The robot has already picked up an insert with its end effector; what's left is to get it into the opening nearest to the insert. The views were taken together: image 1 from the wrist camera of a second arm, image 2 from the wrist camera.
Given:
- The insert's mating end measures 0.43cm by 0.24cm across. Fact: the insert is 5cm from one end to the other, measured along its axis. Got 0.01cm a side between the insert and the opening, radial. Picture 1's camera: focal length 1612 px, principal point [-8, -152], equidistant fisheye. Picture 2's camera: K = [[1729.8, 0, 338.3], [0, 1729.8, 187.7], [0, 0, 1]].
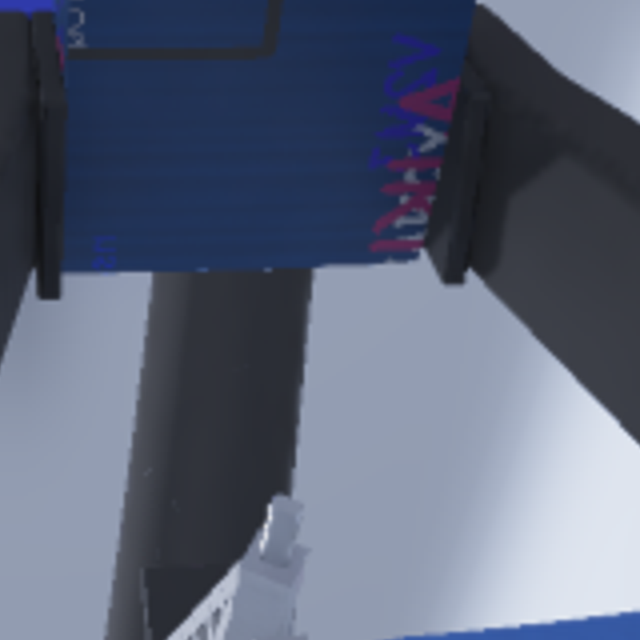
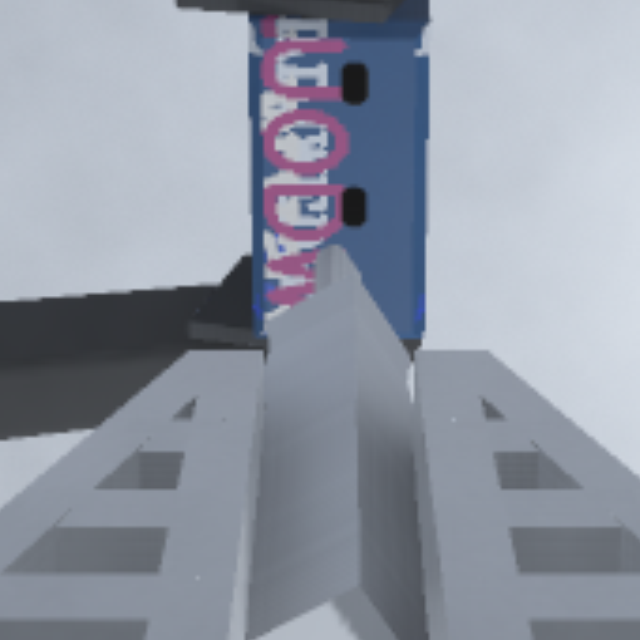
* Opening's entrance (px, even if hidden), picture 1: [335, 203]
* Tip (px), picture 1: [287, 504]
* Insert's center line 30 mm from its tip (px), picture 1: [259, 625]
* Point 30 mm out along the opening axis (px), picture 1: [298, 389]
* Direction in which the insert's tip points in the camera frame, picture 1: [0.00, -0.86, -0.51]
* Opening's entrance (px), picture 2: [354, 83]
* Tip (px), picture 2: [338, 268]
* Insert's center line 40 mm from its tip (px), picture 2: [338, 556]
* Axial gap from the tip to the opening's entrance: 52.5 mm
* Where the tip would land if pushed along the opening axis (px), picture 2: [352, 67]
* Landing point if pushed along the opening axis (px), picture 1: [351, 203]

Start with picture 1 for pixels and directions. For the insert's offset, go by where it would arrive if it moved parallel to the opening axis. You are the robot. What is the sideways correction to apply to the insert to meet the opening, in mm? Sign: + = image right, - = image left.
-1.7 mm

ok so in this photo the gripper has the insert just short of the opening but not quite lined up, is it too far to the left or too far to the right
too far to the right

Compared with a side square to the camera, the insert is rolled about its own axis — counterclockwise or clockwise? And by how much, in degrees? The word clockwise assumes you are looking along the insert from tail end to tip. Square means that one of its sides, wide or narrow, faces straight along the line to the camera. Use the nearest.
Can't tell exactly from this view: somewhere between 2° counterclockwise and 38° counterclockwise. A closer look or another angle would help.

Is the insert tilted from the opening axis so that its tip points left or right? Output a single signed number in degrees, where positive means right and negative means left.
0

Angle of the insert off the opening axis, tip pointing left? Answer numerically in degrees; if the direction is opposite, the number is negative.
0

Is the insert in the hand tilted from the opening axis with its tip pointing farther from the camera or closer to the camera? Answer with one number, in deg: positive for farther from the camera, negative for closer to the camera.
-2

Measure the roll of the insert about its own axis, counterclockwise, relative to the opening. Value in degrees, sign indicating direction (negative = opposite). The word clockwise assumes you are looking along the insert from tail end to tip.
31

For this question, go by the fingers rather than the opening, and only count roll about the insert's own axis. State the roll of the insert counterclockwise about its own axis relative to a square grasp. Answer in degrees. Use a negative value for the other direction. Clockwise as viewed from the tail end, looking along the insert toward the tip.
31

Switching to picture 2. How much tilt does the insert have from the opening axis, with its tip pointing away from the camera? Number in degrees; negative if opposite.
1

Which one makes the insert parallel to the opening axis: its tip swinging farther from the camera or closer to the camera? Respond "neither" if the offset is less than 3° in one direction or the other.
neither
